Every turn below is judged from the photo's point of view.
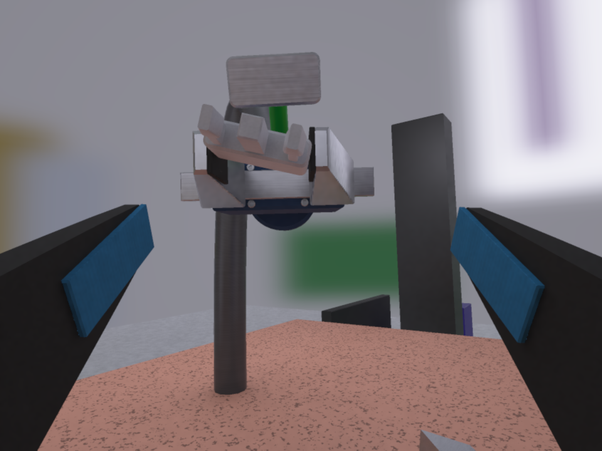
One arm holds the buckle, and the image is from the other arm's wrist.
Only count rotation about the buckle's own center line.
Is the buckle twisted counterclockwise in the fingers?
no
